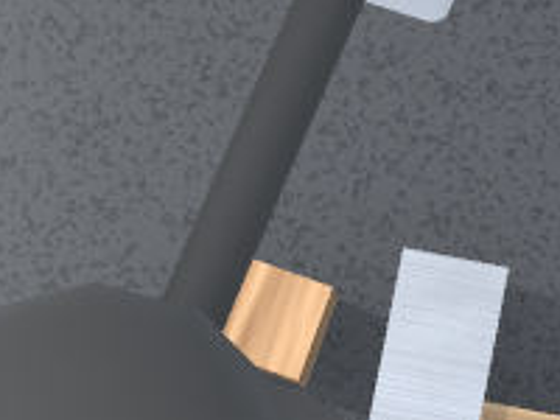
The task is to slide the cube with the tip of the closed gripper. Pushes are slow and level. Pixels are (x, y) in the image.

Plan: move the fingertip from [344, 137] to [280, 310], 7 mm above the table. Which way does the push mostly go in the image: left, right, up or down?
down

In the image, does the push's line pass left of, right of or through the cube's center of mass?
Through it

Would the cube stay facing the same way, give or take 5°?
Yes
